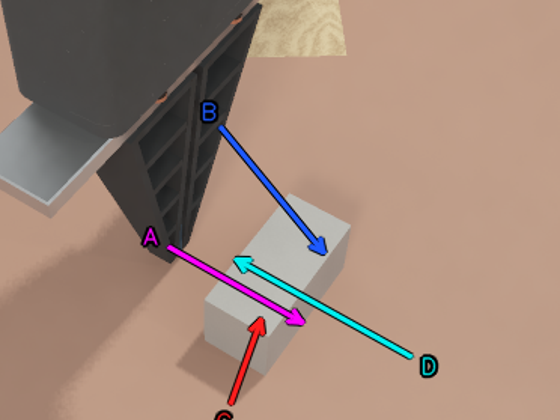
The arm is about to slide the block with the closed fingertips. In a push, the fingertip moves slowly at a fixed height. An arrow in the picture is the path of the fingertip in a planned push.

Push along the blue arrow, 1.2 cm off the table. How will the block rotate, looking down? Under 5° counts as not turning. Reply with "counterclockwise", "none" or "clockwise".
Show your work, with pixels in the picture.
The push goes from (221, 127) to (323, 252).
In the picture, it goes mostly down.
The center of mass is at (277, 283).
The push's line passes right of the center of mass.
Pushing down, right of the center of mass, turns it clockwise.
Answer: clockwise
